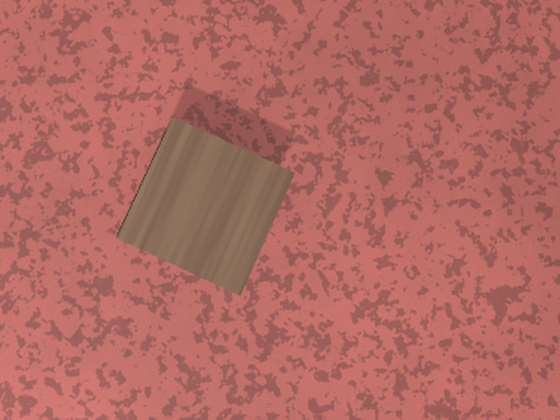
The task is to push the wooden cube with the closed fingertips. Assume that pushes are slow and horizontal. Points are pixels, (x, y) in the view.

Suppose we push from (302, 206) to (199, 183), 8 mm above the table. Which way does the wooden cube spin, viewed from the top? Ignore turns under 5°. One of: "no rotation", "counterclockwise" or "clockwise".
counterclockwise
